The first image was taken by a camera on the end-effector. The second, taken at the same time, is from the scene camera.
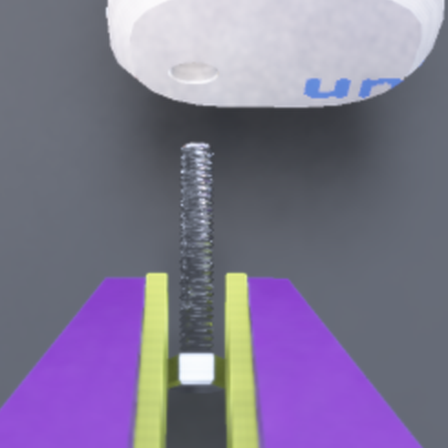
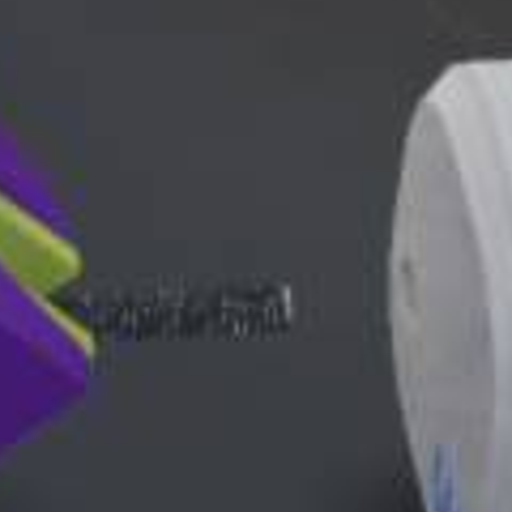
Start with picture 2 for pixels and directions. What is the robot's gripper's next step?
It's lined up and straight, so push it straight in.
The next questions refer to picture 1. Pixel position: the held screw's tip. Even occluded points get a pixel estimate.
(196, 148)
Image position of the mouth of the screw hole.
(193, 73)
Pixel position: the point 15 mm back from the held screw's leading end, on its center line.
(196, 309)
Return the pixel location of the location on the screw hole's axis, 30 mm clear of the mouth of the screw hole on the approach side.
(192, 395)
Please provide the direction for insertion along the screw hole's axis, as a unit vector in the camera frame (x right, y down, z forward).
[0.00, -0.95, 0.32]
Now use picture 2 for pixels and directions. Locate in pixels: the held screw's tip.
(287, 307)
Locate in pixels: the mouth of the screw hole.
(408, 296)
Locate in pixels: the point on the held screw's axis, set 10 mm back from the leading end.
(120, 317)
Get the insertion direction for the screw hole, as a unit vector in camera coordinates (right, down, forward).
[1.00, -0.06, 0.07]
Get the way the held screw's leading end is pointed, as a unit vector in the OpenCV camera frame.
[1.00, -0.06, 0.06]
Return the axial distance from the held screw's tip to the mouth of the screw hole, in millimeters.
7.4
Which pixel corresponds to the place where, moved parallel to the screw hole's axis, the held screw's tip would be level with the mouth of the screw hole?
(409, 300)
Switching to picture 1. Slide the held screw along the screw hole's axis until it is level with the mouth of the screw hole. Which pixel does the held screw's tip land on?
(197, 73)
